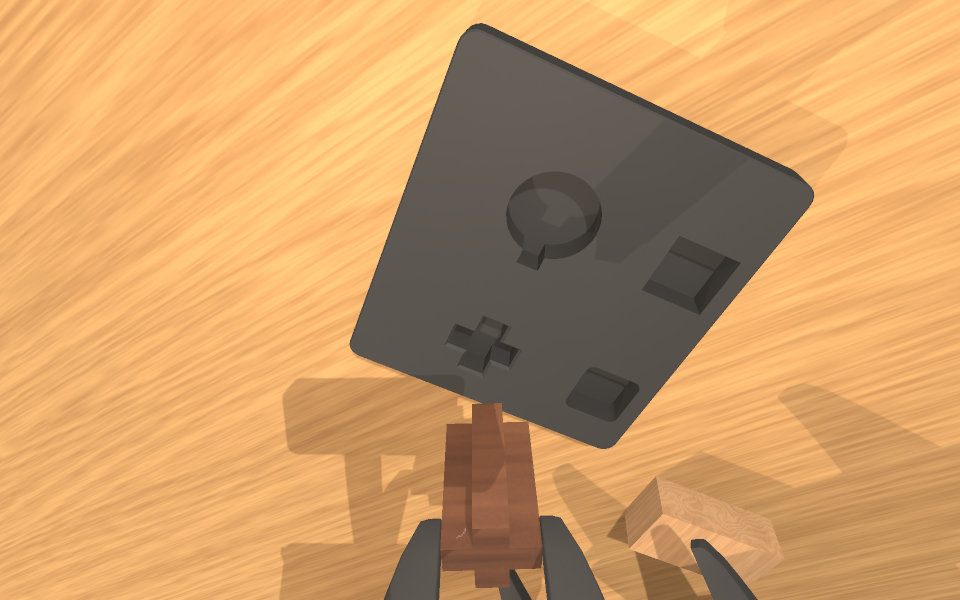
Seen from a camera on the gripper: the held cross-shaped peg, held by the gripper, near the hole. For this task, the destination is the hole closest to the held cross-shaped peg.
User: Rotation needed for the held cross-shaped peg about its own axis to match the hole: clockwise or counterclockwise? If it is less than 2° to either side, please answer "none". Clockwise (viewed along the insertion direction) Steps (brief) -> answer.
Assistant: Across its tip, its midline runs from (447, 434) to (528, 431)
Matched to the hole, that would run from (450, 422) to (524, 443)
So it's rolled about 24° counterclockwise
=> Clockwise

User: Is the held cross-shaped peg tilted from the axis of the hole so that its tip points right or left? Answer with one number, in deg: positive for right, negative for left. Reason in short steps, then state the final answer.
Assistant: Tip at (487, 433)
30 mm back along its center line: (490, 527)
If it were straight, that would be at (475, 525)
The difference has a component of 15.5 px right
At about 4.23 px/mm, that's 15.5 / 4.23 = 3.7 mm
Its back end leans asin(3.7 / 30) = 7° that way, so its tip points left
=> -7

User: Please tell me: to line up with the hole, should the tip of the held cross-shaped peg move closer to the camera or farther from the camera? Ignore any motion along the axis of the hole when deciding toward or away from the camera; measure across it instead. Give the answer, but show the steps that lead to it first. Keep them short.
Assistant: Tip at (487, 433), hole at (483, 347)
Gap along the axis ≈ 43.3 mm
Pushed straight in, it lands at (500, 341)
Its miss has a component of 9.4 px closer to the camera
Scale that way ≈ 2.3 px/mm
Offset = 9.4 / 2.3 = 4.1 mm
=> Farther

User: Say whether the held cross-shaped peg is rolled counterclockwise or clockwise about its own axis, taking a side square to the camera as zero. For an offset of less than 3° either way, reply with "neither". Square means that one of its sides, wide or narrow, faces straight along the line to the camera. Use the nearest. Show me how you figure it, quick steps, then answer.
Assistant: Across its tip, its midline runs from (447, 434) to (528, 431)
Square to the camera, that would run from (447, 434) to (528, 431)
So it's rolled about 0°
=> neither

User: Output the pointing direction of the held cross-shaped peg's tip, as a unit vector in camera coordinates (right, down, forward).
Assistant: [-0.01, -0.55, 0.84]
